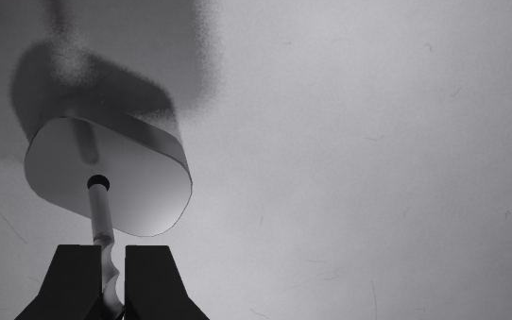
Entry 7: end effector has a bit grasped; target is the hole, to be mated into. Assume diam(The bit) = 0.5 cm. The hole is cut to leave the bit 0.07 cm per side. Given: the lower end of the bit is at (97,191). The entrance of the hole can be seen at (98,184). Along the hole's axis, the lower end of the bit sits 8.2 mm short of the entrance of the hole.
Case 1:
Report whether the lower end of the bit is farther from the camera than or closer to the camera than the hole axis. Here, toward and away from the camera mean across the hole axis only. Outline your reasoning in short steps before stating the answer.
Leading end at (97,191), hole at (98,184)
Gap along the axis ≈ 8.2 mm
Pushed straight in, it lands at (98,178)
Its miss has a component of 6.1 px closer to the camera
Scale that way ≈ 3.19 px/mm
Offset = 6.1 / 3.19 = 1.9 mm
Final answer: closer
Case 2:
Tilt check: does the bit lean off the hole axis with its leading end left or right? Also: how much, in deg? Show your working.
Leading end at (97,191)
50 mm back along its center line: (111,302)
If it were straight, that would be at (90,302)
The difference has a component of 21.5 px right
At about 5.06 px/mm, that's 21.5 / 5.06 = 4.2 mm
Its tail end leans asin(4.2 / 50) = 5° that way, so its leading end points left
Final answer: left, 5 degrees
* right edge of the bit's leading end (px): (104,191)
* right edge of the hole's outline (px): (109,185)
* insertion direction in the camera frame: [-0.01, -0.49, 0.87]
